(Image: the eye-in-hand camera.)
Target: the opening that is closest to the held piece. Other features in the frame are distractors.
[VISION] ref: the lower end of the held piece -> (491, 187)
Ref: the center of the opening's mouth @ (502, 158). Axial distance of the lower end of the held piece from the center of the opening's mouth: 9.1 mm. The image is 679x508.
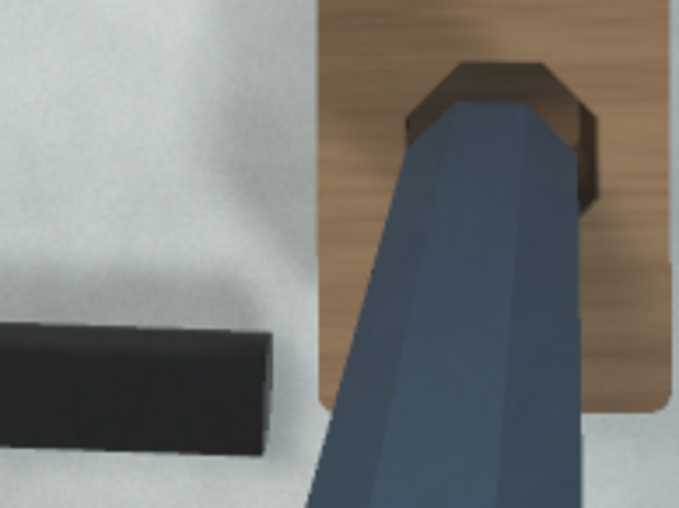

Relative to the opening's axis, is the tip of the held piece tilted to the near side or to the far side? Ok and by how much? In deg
Near side, 3°
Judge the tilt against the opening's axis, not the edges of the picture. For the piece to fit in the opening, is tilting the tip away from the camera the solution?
Yes
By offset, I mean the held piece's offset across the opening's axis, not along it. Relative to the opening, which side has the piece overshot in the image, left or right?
Left
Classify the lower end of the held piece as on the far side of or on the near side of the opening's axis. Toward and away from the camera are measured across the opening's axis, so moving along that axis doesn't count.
Far side
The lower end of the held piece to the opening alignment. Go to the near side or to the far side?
Near side
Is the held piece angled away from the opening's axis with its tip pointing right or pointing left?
Right
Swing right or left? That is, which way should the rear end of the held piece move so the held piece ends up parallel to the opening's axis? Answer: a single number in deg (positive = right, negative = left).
5
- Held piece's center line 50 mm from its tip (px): (470, 352)
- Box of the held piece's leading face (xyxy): [405, 102, 577, 271]
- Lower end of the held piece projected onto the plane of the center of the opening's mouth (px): (489, 167)
